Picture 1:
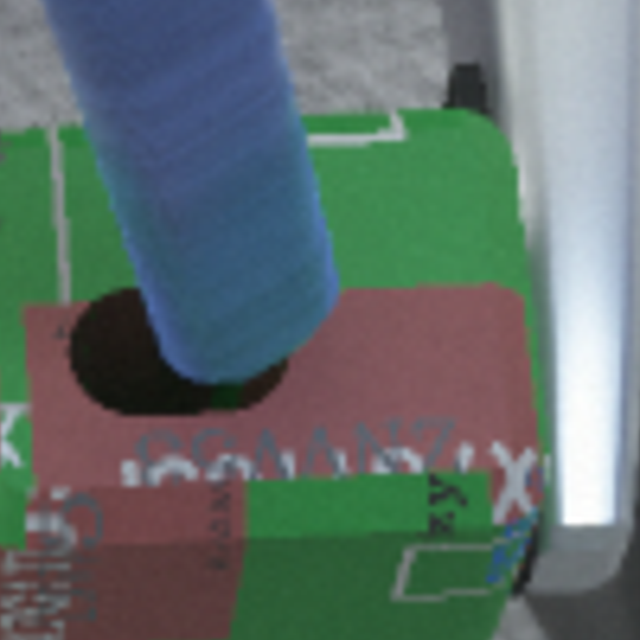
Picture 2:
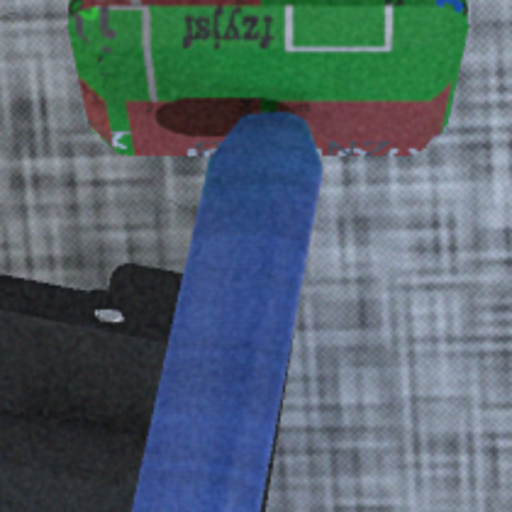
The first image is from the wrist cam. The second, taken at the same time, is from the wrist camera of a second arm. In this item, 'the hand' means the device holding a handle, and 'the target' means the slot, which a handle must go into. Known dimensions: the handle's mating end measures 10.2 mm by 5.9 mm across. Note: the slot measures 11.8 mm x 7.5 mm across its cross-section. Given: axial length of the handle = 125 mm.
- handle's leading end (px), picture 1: x=256, y=338
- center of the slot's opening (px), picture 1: x=179, y=349
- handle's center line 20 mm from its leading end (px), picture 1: x=211, y=181
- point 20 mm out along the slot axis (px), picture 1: x=201, y=192
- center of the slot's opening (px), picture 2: x=225, y=117
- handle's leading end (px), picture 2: x=273, y=123
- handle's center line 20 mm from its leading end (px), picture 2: x=229, y=345
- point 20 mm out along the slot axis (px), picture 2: x=222, y=343
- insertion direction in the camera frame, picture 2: [0.00, -0.92, 0.40]
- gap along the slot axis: 0.7 mm
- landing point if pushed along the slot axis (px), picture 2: x=273, y=116
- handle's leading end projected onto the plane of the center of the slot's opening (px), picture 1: x=256, y=343
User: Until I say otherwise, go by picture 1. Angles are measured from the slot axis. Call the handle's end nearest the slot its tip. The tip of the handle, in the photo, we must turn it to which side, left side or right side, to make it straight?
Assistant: left
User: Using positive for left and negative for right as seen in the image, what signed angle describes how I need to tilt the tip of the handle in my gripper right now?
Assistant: 10.2°
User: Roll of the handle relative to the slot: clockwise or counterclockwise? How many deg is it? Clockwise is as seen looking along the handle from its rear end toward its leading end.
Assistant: 27.1° counterclockwise
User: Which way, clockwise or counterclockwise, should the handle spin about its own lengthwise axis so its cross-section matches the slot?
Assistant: clockwise
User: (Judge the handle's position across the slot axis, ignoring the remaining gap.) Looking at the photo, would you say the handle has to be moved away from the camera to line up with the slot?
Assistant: No
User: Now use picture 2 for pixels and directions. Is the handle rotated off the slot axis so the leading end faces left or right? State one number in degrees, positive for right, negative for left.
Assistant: 10.3
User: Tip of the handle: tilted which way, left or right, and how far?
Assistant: 10.3° to the right
